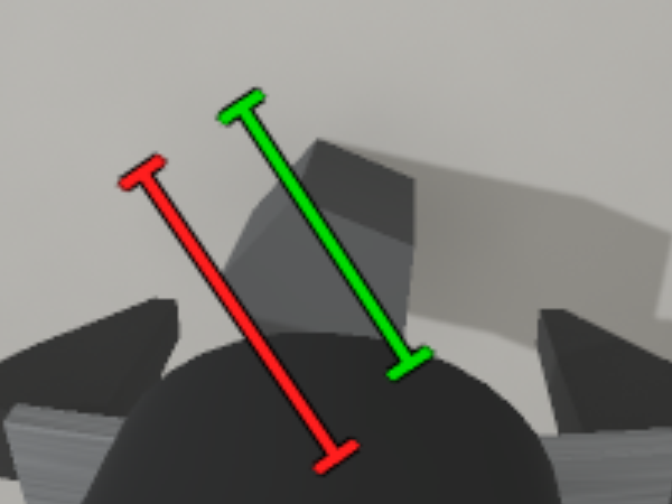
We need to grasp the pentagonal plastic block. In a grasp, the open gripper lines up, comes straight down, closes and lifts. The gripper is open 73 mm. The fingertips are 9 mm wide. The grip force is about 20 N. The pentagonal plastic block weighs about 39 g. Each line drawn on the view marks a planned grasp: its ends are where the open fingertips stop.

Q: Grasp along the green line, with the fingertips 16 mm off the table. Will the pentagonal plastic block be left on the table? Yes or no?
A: No
